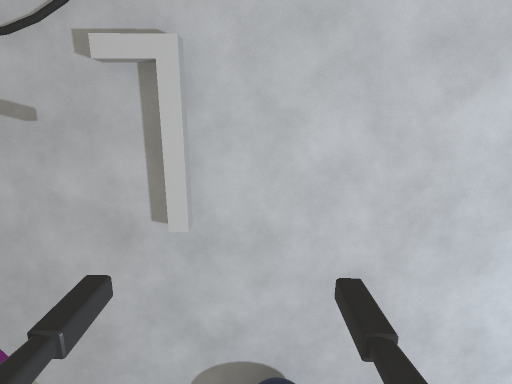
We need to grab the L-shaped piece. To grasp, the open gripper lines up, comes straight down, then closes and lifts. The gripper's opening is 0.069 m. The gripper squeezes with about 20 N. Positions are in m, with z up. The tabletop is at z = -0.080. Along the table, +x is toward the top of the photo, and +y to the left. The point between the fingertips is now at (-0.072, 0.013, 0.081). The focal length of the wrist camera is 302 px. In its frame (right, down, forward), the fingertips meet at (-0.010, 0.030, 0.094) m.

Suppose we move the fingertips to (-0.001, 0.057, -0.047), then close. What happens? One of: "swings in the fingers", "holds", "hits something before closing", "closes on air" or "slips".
closes on air

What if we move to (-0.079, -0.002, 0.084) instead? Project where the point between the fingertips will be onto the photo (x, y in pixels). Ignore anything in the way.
(275, 312)

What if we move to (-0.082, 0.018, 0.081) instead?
(211, 315)

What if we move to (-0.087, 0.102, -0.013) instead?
(96, 225)
